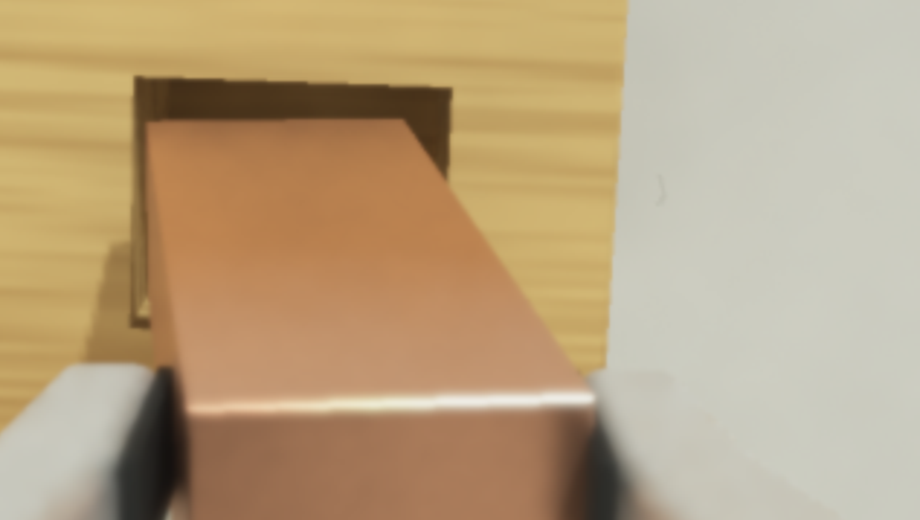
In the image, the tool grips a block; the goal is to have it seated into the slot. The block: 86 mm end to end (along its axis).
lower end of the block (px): (274, 213)
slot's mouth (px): (289, 209)
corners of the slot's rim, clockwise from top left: (133, 75), (452, 87), (441, 339), (129, 328)
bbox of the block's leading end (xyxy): [145, 118, 401, 307]
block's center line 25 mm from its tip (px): (298, 281)
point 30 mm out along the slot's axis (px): (276, 257)
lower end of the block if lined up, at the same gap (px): (286, 218)
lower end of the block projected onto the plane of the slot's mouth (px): (277, 204)
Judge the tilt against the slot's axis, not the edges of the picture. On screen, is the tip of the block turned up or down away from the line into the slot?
up
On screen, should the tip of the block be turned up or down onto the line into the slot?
down
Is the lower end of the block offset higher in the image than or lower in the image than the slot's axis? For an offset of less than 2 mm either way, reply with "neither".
neither
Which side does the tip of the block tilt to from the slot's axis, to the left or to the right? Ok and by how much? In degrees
7° left
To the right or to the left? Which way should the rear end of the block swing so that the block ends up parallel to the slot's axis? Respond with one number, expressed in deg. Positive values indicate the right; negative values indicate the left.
-7
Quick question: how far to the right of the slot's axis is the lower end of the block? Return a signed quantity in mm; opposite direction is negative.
-1.2
